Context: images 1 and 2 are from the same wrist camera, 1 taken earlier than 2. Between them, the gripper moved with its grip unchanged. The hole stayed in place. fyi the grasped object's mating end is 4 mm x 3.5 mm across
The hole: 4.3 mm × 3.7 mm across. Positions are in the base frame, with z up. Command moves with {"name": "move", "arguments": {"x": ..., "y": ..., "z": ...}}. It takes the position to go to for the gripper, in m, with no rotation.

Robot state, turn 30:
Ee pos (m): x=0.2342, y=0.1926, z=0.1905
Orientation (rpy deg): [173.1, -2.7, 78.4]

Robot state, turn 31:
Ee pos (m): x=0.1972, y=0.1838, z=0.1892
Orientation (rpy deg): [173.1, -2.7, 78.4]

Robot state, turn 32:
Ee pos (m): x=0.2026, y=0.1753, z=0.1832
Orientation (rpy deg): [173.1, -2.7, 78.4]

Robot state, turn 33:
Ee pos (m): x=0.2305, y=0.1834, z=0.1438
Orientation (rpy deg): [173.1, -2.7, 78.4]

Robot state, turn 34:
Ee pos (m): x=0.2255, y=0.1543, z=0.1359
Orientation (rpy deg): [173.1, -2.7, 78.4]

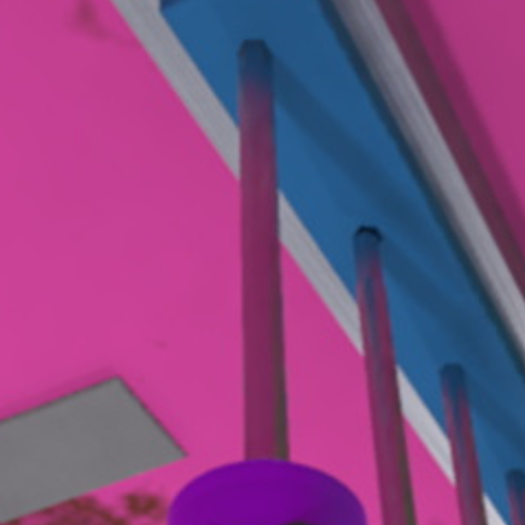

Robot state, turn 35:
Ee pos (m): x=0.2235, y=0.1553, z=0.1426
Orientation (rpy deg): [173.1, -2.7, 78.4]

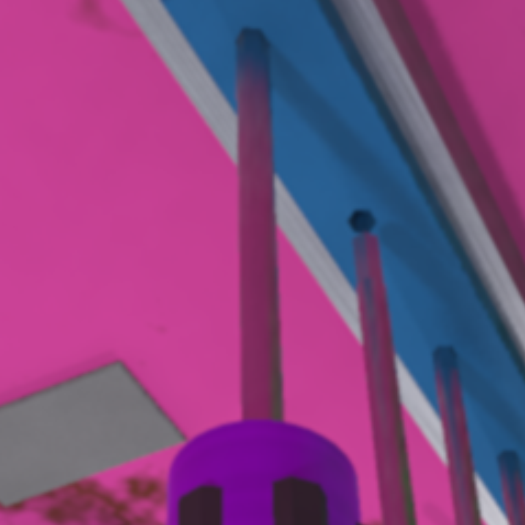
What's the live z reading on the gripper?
0.1426
